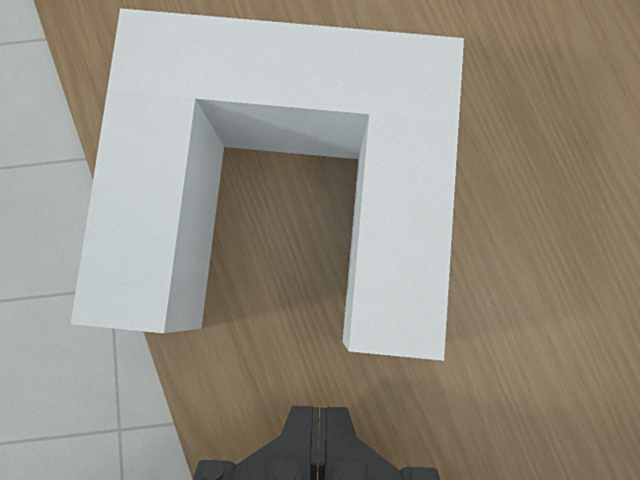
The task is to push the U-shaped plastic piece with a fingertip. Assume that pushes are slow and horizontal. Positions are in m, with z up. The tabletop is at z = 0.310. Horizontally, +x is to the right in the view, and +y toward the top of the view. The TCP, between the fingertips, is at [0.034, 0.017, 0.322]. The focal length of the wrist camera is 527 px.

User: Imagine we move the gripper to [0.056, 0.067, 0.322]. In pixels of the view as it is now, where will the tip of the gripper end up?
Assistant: [405, 223]

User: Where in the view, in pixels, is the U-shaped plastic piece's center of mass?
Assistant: [282, 172]

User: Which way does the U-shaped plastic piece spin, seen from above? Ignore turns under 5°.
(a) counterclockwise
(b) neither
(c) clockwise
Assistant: a
